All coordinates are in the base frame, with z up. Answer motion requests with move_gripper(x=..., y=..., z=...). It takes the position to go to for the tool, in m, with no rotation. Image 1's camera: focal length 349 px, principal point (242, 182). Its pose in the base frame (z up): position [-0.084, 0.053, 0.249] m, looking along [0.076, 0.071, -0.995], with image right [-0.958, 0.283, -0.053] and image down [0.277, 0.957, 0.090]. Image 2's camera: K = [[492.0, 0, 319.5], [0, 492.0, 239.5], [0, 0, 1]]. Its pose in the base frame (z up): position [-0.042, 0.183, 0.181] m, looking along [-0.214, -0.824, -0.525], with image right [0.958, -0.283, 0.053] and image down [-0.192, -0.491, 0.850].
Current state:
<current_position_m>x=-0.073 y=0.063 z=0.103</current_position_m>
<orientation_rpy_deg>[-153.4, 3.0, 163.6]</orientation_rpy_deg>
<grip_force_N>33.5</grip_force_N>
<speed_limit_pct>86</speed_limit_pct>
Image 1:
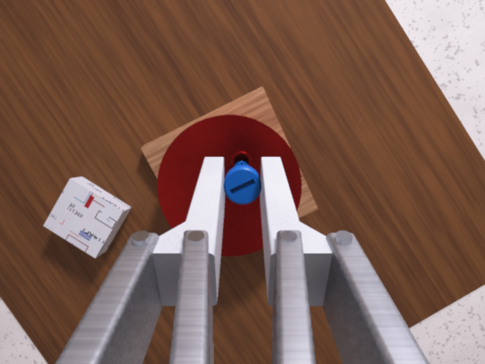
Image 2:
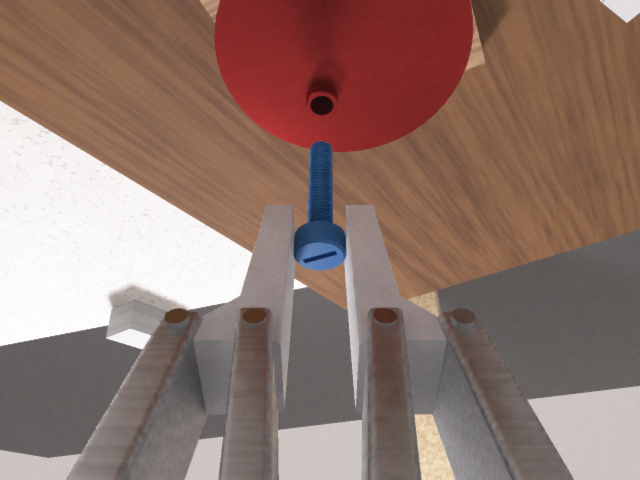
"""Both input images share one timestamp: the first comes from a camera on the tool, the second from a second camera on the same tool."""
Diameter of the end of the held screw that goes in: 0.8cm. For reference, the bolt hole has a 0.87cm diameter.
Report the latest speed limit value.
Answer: 86%
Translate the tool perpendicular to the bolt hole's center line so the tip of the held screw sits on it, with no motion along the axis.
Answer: move_gripper(x=-0.073, y=0.063, z=0.103)
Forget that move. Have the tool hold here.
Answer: move_gripper(x=-0.073, y=0.063, z=0.103)
